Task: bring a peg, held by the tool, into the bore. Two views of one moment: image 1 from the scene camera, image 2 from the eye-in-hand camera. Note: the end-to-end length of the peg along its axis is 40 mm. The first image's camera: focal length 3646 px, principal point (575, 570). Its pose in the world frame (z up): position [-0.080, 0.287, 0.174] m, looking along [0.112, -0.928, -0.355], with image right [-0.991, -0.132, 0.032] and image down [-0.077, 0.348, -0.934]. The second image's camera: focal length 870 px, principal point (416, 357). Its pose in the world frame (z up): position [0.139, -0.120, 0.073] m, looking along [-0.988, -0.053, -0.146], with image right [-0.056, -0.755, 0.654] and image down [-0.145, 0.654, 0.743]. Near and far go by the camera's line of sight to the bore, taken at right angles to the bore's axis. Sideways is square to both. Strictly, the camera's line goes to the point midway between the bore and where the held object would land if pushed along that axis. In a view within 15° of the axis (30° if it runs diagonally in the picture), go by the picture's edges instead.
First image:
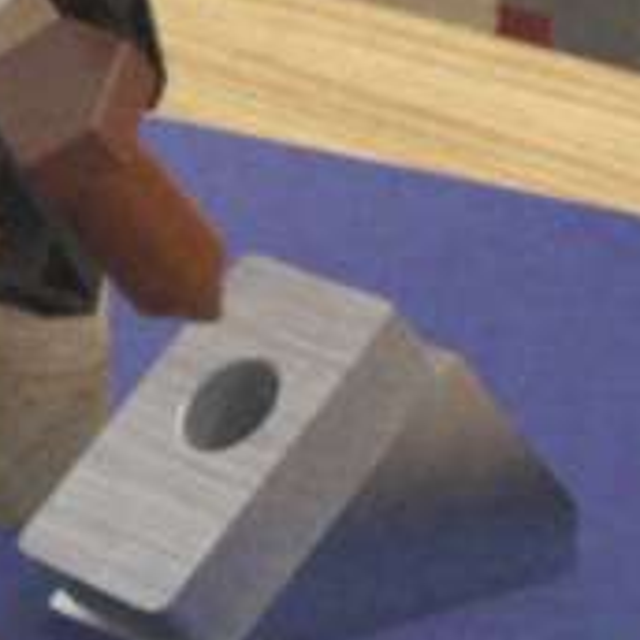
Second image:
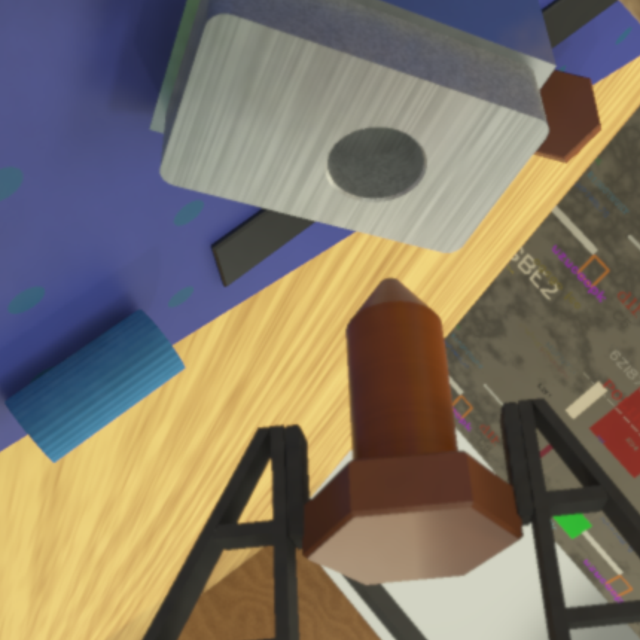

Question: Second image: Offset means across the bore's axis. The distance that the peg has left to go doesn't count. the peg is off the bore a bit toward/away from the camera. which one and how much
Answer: away, 7.7 mm
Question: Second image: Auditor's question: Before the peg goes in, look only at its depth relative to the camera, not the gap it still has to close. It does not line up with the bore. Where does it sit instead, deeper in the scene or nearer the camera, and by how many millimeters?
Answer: Deeper in the scene, 7.7 mm
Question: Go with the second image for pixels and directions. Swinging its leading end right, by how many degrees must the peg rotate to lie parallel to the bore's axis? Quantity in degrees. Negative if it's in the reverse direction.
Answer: 0
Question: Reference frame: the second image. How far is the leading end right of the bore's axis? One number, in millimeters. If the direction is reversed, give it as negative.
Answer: 0.5
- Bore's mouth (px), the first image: (228, 404)
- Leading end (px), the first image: (212, 314)
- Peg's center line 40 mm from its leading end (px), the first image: (29, 100)
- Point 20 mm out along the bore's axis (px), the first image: (143, 307)
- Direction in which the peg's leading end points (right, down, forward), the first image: [0.45, 0.56, 0.69]
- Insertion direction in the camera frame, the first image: [0.45, 0.56, 0.69]
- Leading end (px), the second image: (389, 284)
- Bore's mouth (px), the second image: (376, 166)
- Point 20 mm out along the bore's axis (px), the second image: (385, 272)
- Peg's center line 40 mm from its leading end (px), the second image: (413, 547)
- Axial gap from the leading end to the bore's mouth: 16.2 mm
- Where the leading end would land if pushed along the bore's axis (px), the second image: (382, 202)
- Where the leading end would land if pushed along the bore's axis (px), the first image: (280, 393)
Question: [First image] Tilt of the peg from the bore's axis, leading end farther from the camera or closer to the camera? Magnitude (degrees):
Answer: 0°
